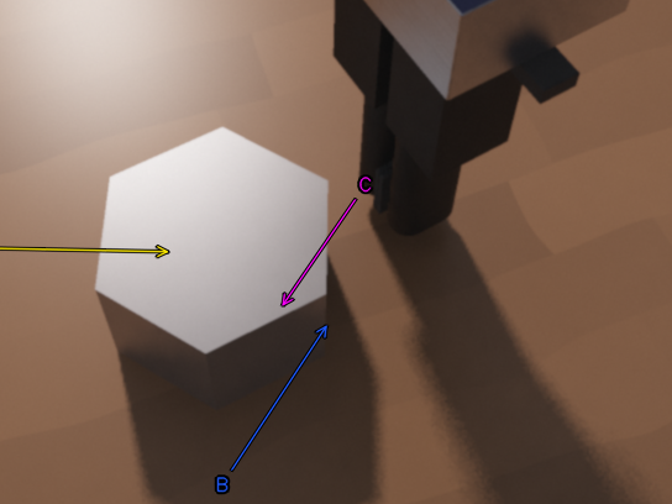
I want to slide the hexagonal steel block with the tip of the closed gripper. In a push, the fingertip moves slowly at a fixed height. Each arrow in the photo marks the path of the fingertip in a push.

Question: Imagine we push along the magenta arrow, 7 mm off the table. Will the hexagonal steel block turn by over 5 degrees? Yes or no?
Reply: Yes
